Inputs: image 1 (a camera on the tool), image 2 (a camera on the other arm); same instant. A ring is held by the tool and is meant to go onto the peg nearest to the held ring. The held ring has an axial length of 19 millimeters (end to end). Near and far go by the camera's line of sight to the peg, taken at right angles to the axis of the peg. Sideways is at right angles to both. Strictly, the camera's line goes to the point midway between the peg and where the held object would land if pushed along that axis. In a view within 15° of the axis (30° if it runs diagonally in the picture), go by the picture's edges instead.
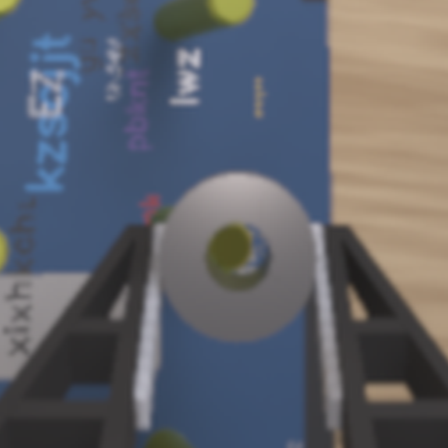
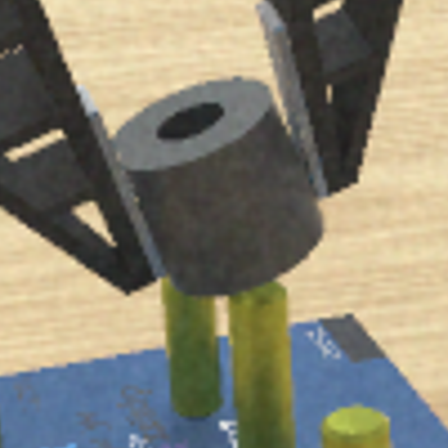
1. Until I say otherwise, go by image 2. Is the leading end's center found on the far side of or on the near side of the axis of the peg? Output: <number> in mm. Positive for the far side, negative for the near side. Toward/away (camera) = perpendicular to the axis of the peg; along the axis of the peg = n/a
1

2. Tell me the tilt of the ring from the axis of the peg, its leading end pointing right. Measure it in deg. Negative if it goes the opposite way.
18

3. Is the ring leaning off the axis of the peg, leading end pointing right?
Yes

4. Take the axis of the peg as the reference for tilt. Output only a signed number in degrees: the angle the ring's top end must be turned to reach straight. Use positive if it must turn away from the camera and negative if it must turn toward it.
5
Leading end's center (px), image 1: [238, 243]
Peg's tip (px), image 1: [230, 246]
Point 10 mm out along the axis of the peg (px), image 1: [252, 253]
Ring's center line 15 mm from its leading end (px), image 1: [238, 253]
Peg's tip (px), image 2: [256, 287]
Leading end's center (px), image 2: [248, 250]
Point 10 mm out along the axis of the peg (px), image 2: [252, 217]
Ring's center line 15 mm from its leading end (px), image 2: [203, 152]
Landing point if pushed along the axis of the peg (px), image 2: [250, 285]
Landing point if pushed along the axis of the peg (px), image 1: [227, 240]
